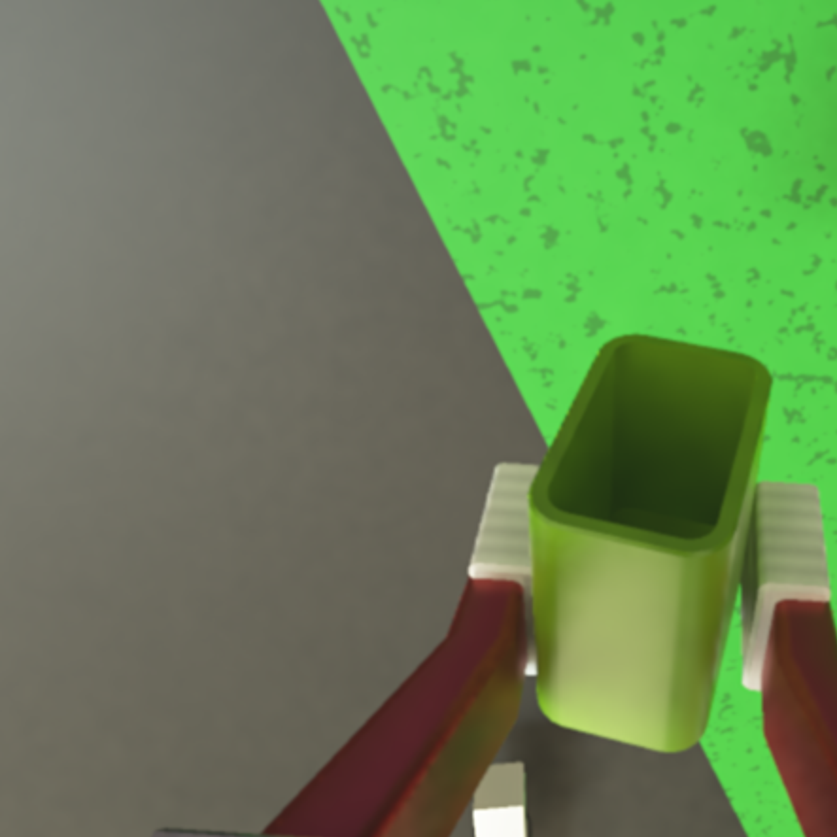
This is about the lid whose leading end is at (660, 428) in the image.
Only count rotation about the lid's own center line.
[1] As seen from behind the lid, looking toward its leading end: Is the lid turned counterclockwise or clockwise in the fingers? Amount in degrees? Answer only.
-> Counterclockwise, 11.4°

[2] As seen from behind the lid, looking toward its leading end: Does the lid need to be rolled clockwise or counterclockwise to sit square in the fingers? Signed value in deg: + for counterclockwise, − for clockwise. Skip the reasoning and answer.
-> -11.4

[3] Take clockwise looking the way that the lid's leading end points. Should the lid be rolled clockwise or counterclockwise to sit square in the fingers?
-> Clockwise
